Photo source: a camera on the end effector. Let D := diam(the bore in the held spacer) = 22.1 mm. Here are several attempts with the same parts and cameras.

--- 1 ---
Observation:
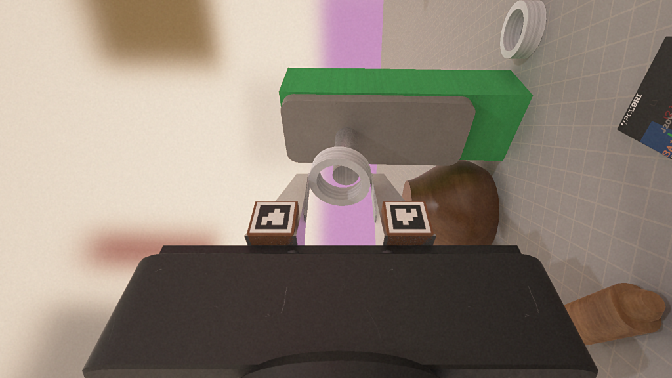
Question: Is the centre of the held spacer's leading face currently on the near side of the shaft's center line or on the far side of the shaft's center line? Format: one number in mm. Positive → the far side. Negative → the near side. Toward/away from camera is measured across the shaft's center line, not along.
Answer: -6
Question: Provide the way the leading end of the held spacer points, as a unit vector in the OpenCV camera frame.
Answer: [0.11, -0.66, 0.74]

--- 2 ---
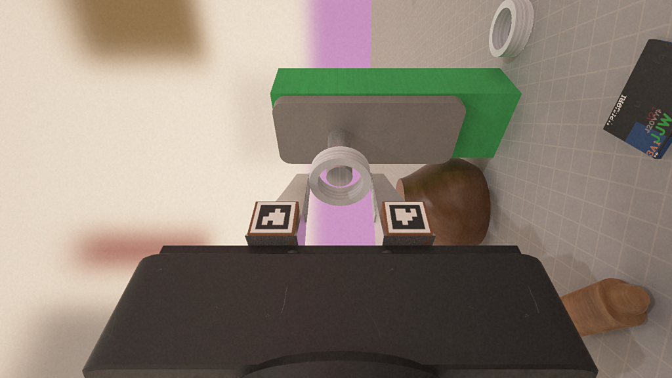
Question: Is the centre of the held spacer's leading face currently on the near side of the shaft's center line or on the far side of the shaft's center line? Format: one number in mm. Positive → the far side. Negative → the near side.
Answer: -7
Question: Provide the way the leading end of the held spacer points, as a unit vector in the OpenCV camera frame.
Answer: [0.00, -0.65, 0.76]

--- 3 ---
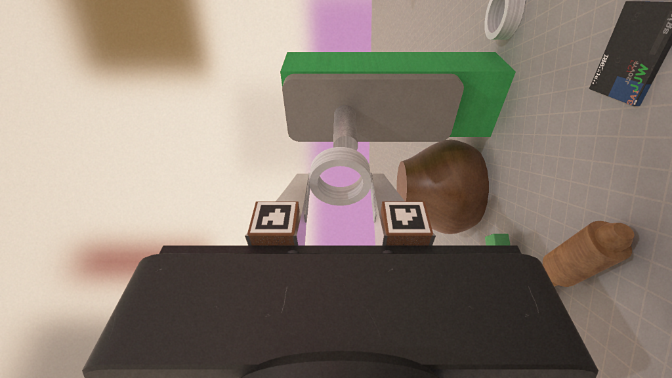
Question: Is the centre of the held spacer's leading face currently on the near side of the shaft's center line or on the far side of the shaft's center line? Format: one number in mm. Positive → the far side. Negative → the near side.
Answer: -1
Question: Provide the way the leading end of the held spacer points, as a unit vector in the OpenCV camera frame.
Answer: [0.00, -0.68, 0.74]

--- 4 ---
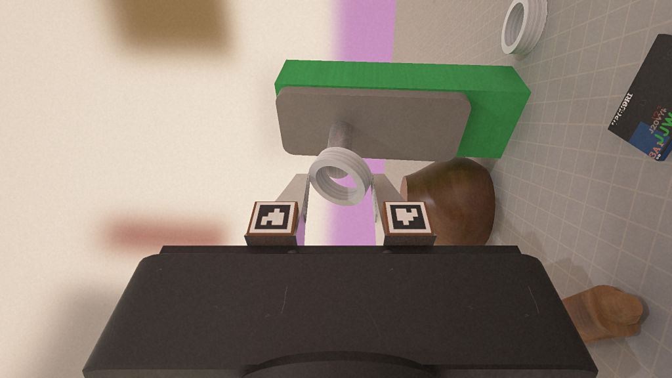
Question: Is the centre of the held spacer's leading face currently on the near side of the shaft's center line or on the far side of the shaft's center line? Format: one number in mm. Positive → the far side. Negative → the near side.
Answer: -5
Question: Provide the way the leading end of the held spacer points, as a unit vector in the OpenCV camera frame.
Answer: [0.40, -0.66, 0.64]

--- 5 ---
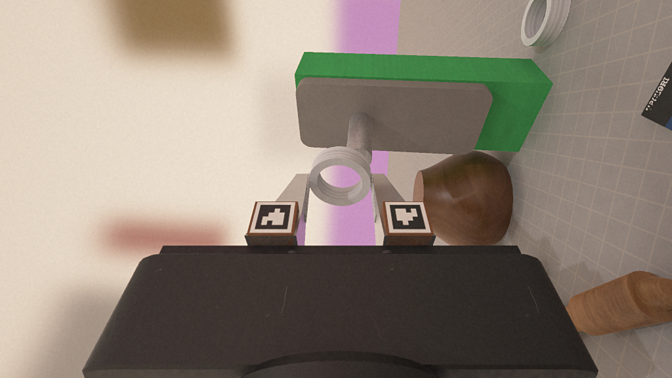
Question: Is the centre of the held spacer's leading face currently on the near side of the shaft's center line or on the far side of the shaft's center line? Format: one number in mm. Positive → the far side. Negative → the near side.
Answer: 1
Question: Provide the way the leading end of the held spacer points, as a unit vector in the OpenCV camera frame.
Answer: [0.09, -0.65, 0.75]

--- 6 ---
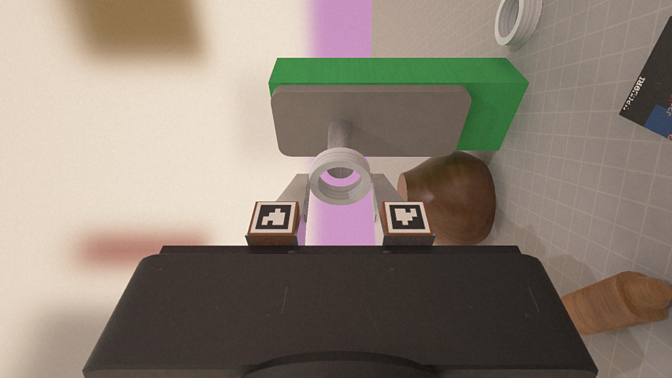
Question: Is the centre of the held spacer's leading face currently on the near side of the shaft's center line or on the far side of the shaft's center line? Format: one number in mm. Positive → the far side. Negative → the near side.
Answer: 0
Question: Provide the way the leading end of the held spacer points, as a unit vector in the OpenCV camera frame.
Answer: [0.00, -0.70, 0.71]

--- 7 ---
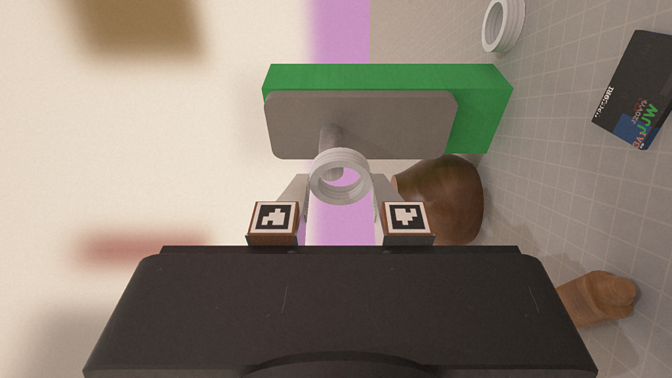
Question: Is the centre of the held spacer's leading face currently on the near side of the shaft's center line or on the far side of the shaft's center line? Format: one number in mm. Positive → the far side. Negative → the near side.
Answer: -5
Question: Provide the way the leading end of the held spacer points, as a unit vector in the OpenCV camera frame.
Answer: [-0.01, -0.70, 0.71]

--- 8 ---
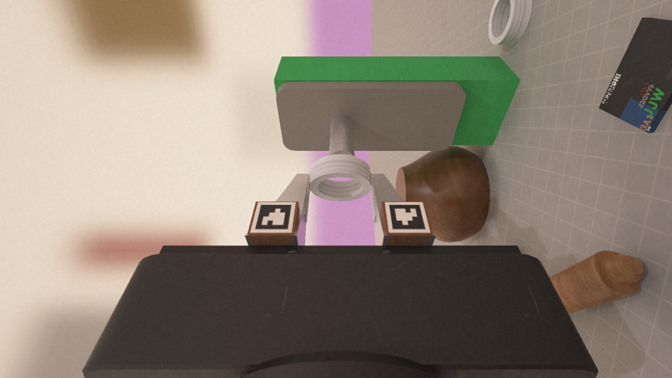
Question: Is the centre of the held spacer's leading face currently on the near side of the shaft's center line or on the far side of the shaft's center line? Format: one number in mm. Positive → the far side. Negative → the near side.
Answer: -4
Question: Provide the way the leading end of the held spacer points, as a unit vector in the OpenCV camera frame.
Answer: [0.00, -0.89, 0.46]
